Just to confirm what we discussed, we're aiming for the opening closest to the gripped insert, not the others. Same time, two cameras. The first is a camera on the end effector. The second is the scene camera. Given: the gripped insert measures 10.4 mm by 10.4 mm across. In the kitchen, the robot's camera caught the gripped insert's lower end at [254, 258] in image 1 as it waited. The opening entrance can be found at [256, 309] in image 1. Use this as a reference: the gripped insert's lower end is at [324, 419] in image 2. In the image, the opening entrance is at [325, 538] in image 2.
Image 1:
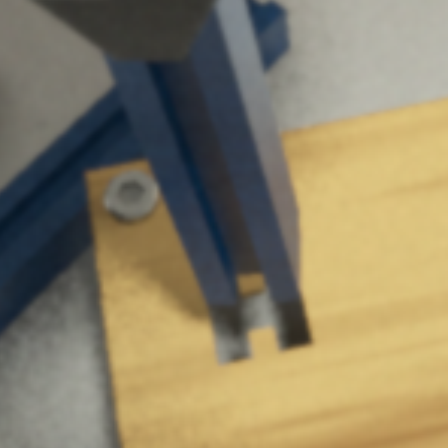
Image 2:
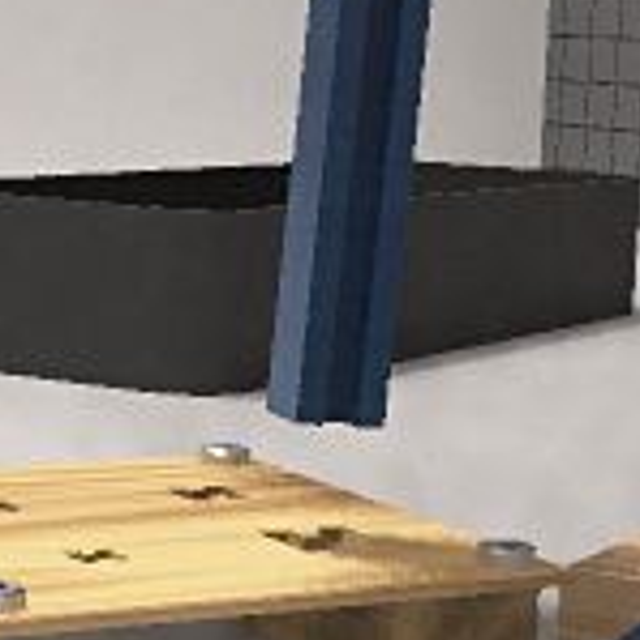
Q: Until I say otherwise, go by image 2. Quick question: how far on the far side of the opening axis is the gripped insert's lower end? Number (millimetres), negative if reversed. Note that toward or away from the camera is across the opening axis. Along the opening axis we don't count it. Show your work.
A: Image 2: tip at [324, 419], opening at [325, 538]
Image 1: tip at [254, 258], opening at [256, 309]
Let g be the gap along the axis, d the offset away from image 2's camera, and s the offset to the right in image 2
s ≈ -0.6 mm
In image 2 it looks 13.4 mm out along the axis: 0.98 g + 0.2 d = 13.4
In image 1 it looks 5.4 mm out along the axis: 0.4 g - 0.8 d + 0.45 s = 5.4
Solving: g = 13.7 mm, d = -0.2 mm
Answer: -0.2
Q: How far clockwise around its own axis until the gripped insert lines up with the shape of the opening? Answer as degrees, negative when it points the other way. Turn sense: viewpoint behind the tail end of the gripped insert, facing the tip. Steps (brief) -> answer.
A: Across its tip, its midline runs from [280, 417] to [368, 422]
Matched to the opening, that would run from [284, 418] to [364, 421]
So it's rolled about 11° clockwise
Answer: -11
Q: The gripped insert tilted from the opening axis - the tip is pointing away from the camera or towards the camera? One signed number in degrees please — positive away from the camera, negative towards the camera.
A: -2
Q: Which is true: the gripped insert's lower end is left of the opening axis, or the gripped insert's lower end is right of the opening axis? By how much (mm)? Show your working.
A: Tip at [324, 419], opening at [325, 538]
Gap along the axis ≈ 13.7 mm
Pushed straight in, it lands at [319, 539]
Its miss has a component of 5.6 px left
Scale that way ≈ 8.87 px/mm
Offset = 5.6 / 8.87 = 0.6 mm
Answer: 0.6 mm left
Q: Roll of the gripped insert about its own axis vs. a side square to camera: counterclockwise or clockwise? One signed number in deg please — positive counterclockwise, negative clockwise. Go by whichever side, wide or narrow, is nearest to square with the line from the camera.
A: 20
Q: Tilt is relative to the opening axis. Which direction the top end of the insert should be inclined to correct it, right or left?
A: It should be inclined to the left.
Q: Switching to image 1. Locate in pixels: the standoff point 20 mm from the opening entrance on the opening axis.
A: [243, 233]
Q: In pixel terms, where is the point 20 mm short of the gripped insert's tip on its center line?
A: [226, 173]
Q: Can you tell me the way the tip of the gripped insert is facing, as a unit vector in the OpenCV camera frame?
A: [0.13, 0.62, 0.78]
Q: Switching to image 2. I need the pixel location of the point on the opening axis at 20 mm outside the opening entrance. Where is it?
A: [332, 364]
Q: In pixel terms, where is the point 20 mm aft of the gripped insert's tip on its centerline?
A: [343, 243]
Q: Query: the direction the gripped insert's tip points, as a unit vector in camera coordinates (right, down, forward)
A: [-0.10, 0.99, 0.10]
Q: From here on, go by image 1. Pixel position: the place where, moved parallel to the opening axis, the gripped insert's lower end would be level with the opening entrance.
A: [262, 308]
